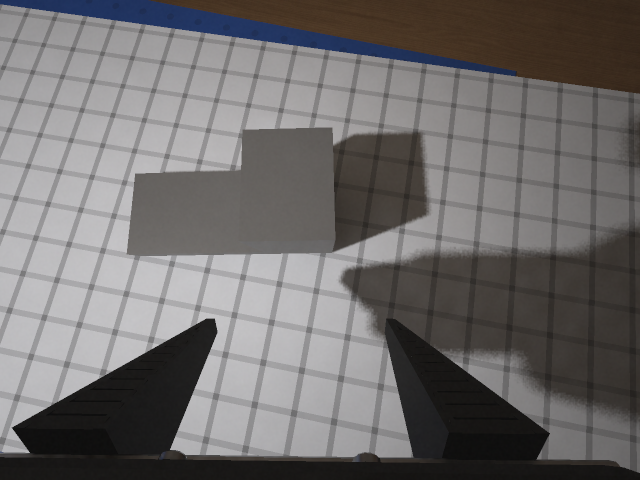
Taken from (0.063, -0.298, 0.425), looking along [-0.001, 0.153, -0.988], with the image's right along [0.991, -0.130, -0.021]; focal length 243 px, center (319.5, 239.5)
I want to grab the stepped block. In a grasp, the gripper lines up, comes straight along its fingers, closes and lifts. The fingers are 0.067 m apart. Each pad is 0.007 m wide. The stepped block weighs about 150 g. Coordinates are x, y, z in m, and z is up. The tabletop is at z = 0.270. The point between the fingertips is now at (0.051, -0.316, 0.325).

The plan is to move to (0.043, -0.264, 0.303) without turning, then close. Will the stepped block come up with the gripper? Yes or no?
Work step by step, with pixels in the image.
Open fingertips: (213, 217) and (342, 216)
Their height above the table: 0.033 m
Way in: clear.
The fingers overlap it by 0.027 m from their tips.
Width at the pads: 0.041 m
Once gripped, the pads press on it head-on.
Weight: about 150 g
Center of mass: (263, 206)
The pads can hold that.
Answer: Yes
